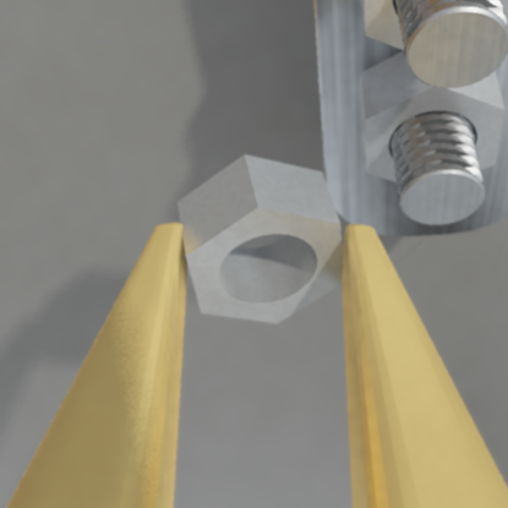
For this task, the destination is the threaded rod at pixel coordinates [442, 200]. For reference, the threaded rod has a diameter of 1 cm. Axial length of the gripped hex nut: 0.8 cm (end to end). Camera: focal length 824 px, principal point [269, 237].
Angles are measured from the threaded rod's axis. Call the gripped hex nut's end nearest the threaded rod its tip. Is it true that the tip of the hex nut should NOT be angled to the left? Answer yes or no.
yes
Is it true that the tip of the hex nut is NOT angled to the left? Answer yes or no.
no
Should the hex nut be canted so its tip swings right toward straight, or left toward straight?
Right
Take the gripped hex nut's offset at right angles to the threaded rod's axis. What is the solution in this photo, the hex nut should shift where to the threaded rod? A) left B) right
B
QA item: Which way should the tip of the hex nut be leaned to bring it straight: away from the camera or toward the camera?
The tip should be leaned 6° toward the camera.
